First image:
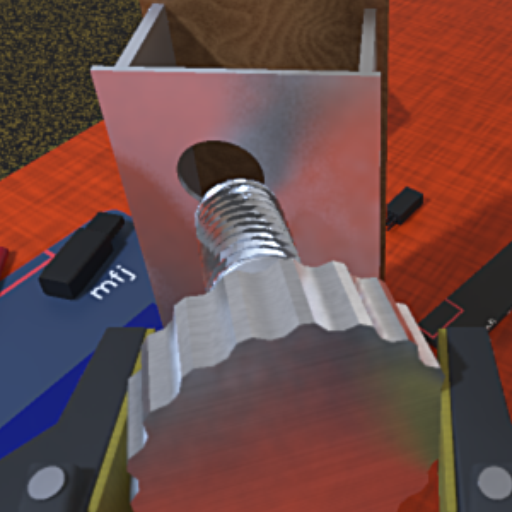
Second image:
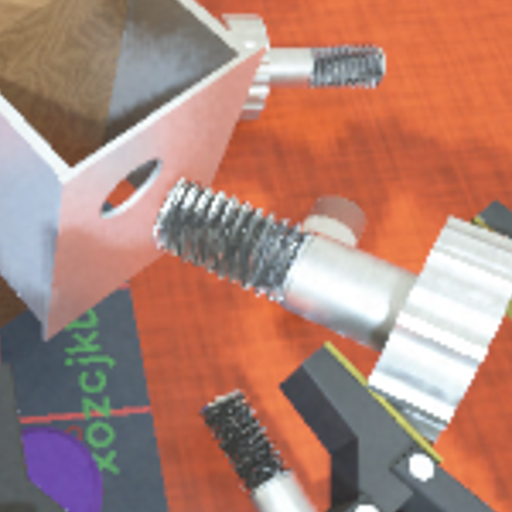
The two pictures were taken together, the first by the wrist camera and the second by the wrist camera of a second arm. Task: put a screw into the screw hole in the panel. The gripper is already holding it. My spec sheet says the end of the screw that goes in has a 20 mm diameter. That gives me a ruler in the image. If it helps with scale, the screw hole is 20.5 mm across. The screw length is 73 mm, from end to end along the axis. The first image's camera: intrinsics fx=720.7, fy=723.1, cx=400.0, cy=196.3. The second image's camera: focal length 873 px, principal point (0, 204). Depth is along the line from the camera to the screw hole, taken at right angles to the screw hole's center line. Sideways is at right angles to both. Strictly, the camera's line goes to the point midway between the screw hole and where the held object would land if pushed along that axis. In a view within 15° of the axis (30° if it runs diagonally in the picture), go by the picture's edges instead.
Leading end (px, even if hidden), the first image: (238, 215)
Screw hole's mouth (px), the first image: (220, 175)
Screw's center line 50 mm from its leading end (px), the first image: (275, 355)
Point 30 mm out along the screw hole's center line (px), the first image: (192, 266)
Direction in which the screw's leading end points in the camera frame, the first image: [-0.31, -0.46, 0.83]
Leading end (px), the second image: (170, 211)
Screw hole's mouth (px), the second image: (131, 189)
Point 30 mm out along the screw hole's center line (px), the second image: (216, 277)
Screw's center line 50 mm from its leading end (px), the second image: (370, 300)
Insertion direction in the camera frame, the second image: [-0.61, -0.70, 0.39]
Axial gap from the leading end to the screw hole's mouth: 9 mm
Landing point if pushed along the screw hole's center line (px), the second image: (145, 186)
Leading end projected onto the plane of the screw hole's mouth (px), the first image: (245, 189)
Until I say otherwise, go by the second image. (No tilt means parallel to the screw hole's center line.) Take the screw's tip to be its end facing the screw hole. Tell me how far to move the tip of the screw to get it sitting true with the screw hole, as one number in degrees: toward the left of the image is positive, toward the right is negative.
-21°
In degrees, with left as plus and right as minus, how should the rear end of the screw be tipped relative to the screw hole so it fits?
+21°
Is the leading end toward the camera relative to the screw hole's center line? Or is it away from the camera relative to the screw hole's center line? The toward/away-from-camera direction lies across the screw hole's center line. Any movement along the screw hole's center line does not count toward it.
Away
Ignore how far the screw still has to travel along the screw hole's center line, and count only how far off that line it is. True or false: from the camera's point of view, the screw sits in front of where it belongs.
False
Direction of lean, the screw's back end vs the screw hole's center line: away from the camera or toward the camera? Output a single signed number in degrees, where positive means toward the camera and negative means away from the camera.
2
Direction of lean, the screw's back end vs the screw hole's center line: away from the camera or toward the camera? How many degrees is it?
Toward, 2 degrees
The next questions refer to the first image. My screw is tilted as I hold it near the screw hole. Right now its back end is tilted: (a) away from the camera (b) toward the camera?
b
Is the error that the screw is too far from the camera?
Yes
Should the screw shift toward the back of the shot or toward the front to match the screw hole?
Toward the front
